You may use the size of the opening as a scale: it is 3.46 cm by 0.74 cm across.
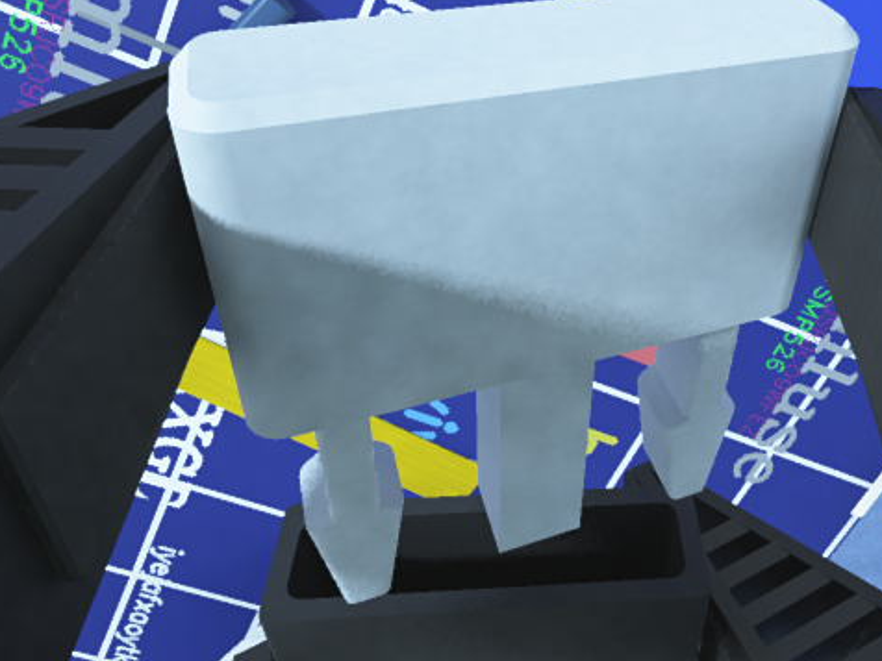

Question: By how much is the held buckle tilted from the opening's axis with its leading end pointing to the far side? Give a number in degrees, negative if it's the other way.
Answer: 1
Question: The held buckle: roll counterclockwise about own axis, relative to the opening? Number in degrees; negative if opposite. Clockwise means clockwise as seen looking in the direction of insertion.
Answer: 17
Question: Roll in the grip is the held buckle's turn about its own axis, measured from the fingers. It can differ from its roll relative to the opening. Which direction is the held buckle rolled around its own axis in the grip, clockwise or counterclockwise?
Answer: Counterclockwise
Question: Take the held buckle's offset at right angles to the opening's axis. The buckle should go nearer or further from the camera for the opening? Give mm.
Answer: Further, 2 mm.
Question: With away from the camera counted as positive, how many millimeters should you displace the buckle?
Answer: 2 mm
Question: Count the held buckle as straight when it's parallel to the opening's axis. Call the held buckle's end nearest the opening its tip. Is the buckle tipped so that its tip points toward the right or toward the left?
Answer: Its tip points toward the left.
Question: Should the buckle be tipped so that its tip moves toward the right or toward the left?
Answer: Its tip should move toward the right.
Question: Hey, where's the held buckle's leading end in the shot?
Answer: [527, 508]
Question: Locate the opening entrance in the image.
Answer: [490, 548]
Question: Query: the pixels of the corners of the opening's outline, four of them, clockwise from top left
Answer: [302, 520], [674, 501], [687, 577], [283, 600]
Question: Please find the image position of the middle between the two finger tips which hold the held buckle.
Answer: [540, 146]
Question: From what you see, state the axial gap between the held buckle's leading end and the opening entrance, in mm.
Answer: 8 mm
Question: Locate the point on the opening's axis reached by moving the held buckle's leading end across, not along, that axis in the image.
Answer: [485, 496]
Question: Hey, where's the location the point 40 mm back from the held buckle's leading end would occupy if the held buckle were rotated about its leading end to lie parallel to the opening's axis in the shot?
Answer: [510, 86]
